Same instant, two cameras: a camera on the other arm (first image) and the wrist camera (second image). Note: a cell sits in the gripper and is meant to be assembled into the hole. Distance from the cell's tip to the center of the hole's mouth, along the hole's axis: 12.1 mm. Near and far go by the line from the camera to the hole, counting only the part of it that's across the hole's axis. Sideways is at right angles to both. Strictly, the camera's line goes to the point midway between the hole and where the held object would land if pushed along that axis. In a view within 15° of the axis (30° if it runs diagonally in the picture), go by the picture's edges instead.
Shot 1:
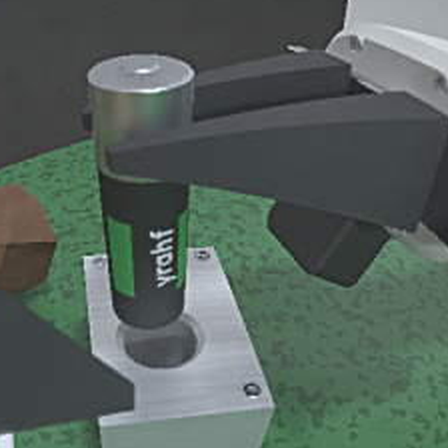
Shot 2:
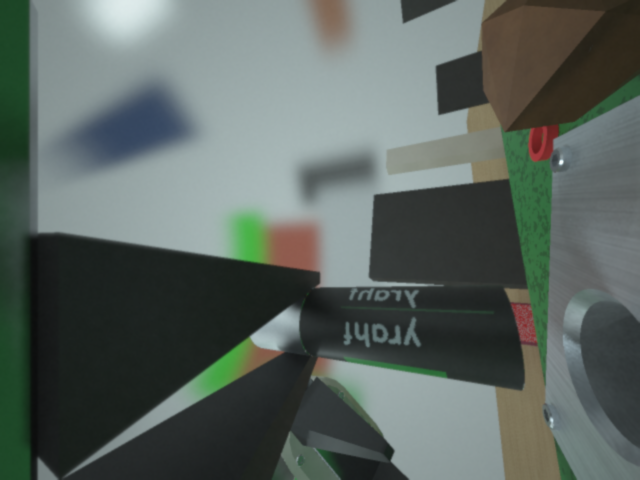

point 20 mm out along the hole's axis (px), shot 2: (470, 345)
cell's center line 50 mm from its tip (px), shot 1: (143, 152)
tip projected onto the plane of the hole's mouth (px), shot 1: (147, 332)
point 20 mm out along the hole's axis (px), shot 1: (162, 285)
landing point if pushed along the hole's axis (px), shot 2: (590, 343)
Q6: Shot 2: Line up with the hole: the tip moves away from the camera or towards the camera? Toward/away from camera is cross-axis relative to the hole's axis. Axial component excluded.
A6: towards
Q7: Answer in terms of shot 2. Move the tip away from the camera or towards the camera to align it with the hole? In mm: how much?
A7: towards, 2.1 mm
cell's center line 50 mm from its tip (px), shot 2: (314, 320)
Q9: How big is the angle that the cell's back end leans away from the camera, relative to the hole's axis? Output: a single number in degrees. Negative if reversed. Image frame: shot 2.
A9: +5
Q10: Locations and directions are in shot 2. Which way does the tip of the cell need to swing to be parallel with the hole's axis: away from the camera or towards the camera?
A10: away
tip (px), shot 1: (148, 302)
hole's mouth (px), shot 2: (602, 365)
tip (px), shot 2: (510, 334)
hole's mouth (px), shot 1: (160, 336)
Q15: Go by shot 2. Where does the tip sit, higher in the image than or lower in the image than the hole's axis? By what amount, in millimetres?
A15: higher, 3.5 mm
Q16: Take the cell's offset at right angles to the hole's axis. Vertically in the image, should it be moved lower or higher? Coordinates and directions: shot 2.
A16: Lower
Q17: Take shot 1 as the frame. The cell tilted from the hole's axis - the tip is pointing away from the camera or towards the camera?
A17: away
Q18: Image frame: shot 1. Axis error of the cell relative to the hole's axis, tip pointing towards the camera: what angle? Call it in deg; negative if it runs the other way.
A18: -6
